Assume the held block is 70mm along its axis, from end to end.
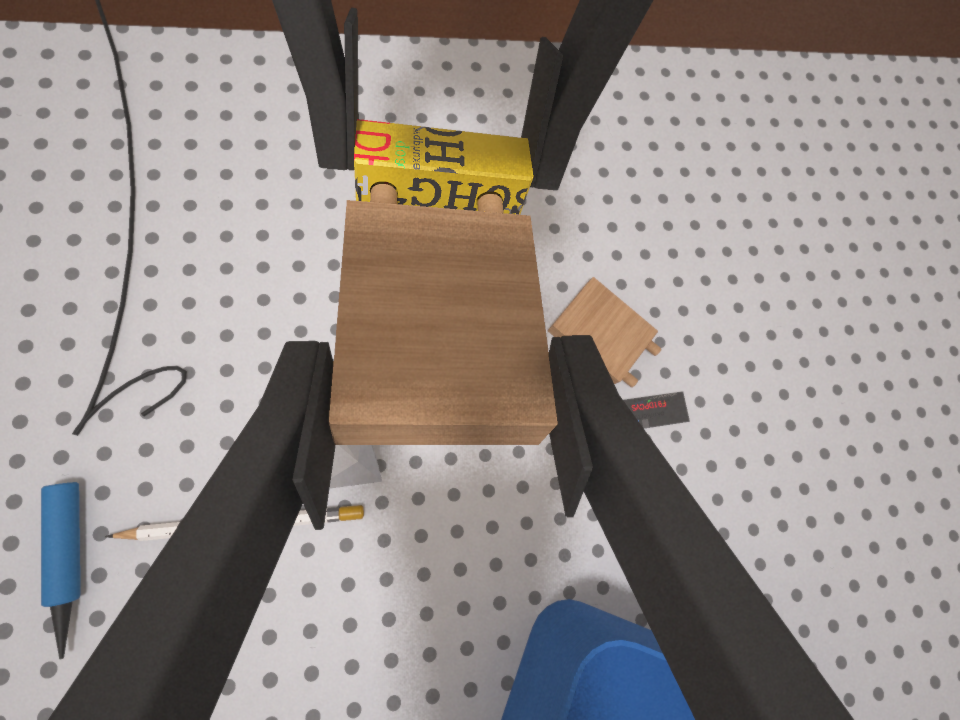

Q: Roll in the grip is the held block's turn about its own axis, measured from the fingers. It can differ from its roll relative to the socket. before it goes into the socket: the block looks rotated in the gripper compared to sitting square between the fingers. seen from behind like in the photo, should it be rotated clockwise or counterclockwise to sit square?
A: counterclockwise
